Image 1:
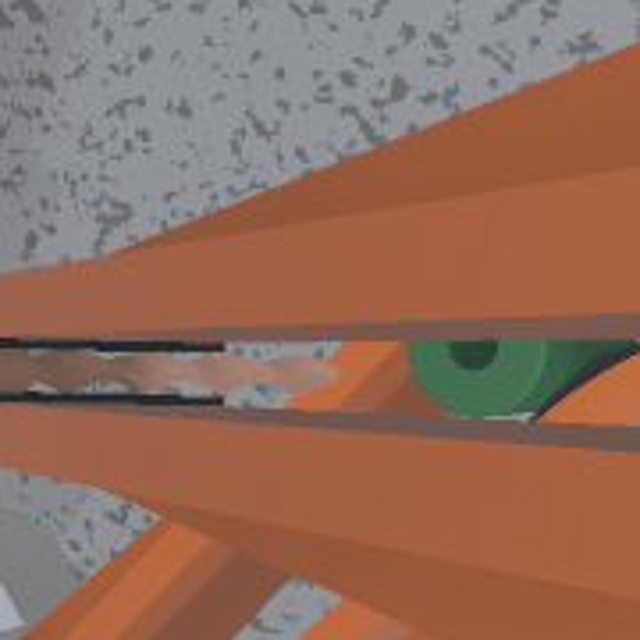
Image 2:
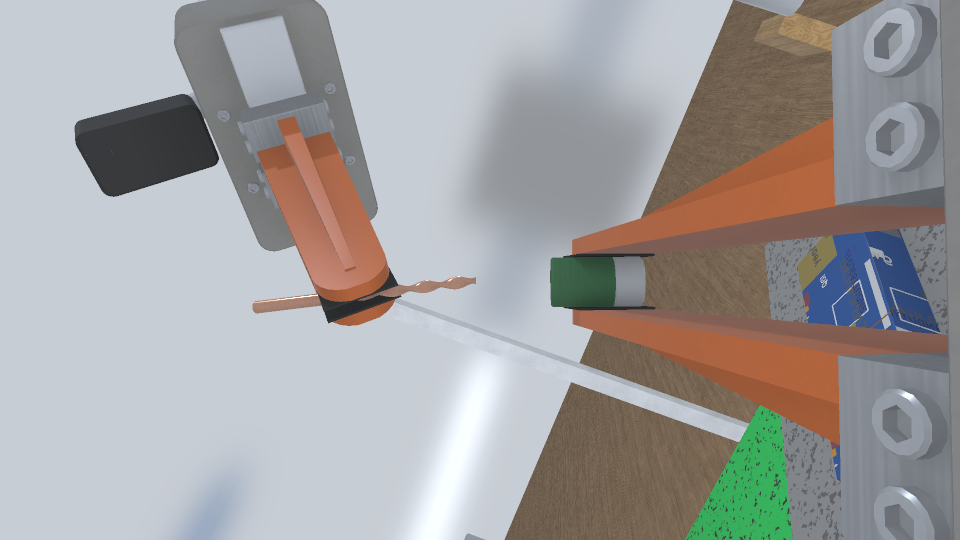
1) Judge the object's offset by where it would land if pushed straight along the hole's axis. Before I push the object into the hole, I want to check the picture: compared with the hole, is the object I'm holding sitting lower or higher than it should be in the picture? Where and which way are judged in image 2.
higher

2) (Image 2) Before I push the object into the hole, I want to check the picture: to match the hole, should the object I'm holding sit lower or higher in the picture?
lower

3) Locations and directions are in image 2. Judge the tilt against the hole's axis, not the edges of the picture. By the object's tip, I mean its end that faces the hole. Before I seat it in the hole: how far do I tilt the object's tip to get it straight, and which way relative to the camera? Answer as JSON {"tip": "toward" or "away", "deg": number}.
{"tip": "toward", "deg": 3}

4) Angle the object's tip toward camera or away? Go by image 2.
toward

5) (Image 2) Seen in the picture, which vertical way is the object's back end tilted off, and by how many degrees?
Down, 7°

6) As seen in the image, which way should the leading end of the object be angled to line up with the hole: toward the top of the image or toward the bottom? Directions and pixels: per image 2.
bottom

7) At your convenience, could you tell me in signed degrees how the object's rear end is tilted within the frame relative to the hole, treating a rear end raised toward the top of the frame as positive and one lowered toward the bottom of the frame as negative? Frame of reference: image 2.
-7°

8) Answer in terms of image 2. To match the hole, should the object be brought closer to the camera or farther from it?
Farther

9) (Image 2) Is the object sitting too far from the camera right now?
No

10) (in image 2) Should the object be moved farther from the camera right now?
Yes
